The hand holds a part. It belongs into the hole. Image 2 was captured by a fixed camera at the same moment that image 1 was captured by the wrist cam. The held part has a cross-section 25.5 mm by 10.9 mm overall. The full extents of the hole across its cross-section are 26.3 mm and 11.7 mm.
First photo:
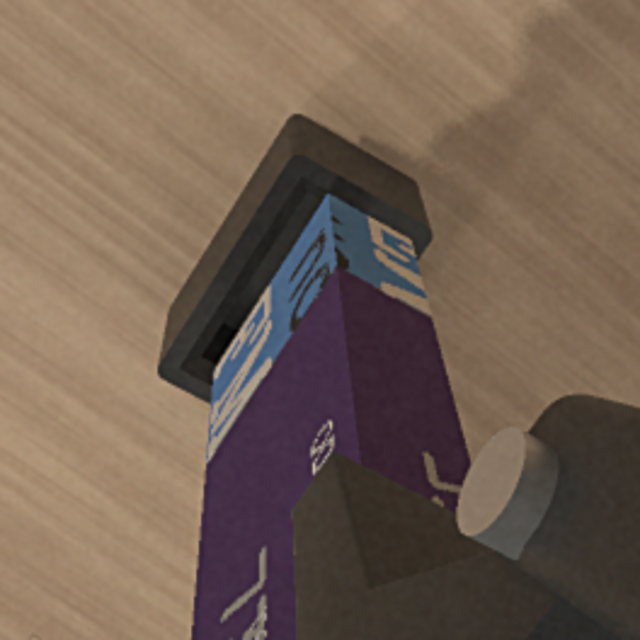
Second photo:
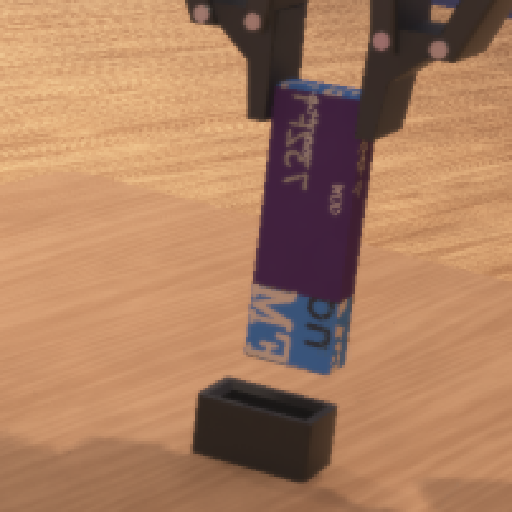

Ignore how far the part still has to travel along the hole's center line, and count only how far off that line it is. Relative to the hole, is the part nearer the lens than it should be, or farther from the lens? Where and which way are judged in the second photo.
Nearer
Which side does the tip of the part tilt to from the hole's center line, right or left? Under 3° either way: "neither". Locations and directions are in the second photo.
neither
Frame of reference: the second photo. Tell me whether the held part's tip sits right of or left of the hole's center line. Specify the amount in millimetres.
6 mm right
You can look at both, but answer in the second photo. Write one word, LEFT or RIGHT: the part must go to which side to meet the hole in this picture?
LEFT
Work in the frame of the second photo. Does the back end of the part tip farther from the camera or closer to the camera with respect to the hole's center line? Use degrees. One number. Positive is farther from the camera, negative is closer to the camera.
0
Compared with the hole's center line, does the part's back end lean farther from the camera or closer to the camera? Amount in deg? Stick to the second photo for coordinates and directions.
0°
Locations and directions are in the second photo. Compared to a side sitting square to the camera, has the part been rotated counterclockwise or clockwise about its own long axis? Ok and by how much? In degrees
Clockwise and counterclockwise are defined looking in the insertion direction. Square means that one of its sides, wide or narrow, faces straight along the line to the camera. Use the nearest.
21° clockwise
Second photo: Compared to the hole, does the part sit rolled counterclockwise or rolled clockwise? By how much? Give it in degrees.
0°
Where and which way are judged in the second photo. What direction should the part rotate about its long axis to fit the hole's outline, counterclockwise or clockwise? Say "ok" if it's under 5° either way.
ok
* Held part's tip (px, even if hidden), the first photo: (310, 303)
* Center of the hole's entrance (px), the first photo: (292, 304)
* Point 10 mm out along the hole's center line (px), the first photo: (293, 339)
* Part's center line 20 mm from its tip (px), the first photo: (316, 385)
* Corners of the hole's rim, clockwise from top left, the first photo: (307, 197), (388, 243), (278, 405), (199, 363)
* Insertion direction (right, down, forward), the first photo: [-0.02, -0.36, 0.93]
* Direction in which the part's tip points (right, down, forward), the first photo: [-0.02, -0.36, 0.93]
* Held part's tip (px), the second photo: (294, 362)
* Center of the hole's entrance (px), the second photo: (267, 399)
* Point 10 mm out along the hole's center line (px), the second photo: (271, 366)
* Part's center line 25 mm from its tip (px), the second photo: (304, 277)
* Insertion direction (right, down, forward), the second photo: [-0.06, 0.95, 0.31]
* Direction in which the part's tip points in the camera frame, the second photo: [-0.05, 0.95, 0.31]
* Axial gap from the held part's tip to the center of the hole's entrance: 12 mm
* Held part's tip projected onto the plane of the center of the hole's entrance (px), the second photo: (288, 403)
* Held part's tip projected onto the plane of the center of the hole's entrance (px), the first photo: (308, 261)
